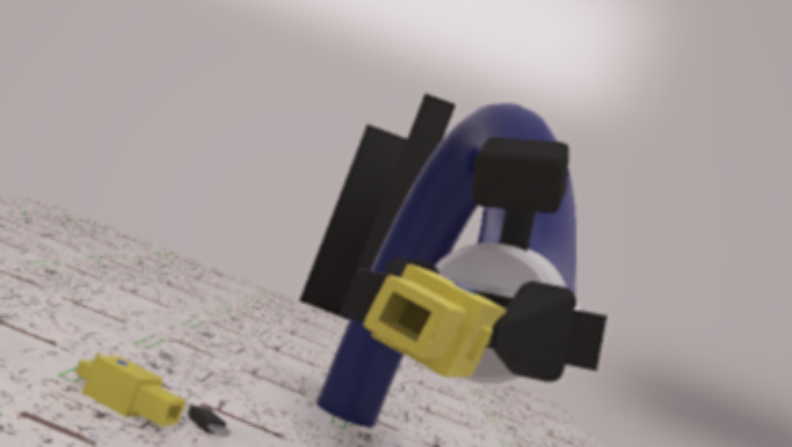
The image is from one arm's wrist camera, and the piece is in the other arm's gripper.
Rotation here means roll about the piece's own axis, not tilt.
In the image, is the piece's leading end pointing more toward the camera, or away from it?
toward
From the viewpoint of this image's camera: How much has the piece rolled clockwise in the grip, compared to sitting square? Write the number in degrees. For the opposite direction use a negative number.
17
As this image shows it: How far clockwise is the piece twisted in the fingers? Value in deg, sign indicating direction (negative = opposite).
17
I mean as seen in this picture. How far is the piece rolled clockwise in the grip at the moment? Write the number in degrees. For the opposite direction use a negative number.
17
